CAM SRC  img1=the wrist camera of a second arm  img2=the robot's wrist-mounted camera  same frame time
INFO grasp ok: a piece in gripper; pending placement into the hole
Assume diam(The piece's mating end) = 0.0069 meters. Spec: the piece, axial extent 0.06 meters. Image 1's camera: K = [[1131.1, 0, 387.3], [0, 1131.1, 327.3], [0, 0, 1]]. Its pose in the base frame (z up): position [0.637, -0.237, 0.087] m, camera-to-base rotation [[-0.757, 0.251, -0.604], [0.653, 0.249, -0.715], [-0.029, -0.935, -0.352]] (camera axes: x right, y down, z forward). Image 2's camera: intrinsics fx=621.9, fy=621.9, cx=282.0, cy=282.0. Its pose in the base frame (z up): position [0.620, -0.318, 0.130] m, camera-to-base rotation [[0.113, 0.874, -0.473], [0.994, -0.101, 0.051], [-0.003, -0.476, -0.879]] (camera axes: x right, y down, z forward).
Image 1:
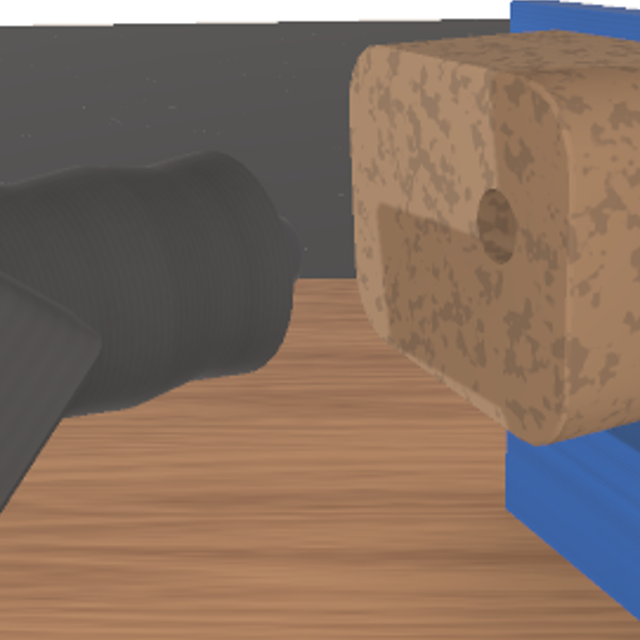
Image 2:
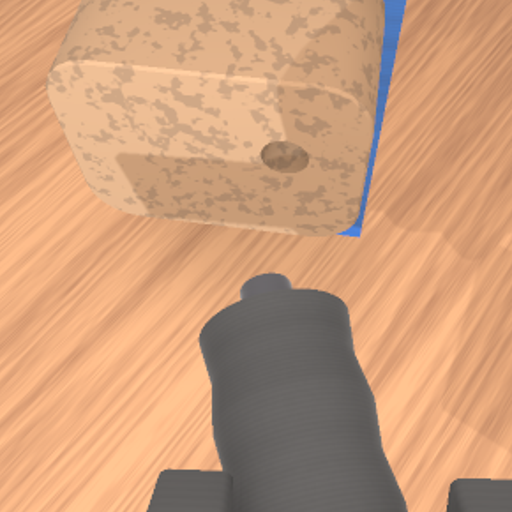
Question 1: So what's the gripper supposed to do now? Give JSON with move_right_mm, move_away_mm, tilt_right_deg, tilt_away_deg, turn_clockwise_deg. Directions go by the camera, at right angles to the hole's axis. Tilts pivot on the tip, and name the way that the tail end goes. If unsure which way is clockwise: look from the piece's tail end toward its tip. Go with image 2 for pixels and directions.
{"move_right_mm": -0.6, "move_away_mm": 1.3, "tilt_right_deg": -19, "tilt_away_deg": 7, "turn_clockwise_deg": 0}
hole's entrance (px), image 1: (496, 226)
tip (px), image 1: (277, 251)
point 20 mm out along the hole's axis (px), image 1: (305, 258)
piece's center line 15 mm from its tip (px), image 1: (133, 281)
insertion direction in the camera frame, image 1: [0.90, -0.18, 0.40]
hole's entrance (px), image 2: (284, 157)
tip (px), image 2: (265, 287)
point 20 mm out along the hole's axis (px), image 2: (263, 272)
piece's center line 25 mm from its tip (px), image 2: (307, 476)
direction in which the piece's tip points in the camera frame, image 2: [-0.20, -0.83, 0.53]
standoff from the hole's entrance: 23 mm
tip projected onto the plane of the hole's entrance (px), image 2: (289, 152)
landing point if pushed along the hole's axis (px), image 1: (500, 215)
